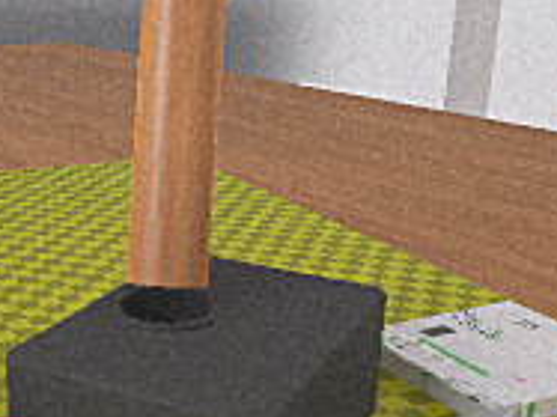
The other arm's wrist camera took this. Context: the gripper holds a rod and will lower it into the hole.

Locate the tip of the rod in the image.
(166, 283)
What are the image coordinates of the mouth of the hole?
(167, 305)
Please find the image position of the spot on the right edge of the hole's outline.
(209, 306)
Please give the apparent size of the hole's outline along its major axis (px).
85
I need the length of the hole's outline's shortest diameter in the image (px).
31
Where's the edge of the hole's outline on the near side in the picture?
(166, 321)
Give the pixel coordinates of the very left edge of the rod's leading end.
(125, 281)
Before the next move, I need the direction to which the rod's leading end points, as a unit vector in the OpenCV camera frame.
[-0.06, 1.00, 0.03]
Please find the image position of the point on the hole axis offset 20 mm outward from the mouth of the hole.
(168, 233)
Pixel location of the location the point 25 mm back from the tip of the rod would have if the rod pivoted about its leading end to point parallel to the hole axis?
(168, 193)
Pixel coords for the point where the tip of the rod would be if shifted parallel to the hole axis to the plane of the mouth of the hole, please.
(166, 298)
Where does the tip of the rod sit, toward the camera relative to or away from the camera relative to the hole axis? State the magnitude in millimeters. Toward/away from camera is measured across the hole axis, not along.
4.6 mm away
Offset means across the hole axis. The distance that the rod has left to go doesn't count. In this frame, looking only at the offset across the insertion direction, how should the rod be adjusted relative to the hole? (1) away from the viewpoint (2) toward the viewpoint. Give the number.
2
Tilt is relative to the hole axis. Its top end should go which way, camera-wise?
Toward the camera.
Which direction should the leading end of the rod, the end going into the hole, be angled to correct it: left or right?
right
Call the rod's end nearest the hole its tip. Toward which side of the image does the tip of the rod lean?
Left
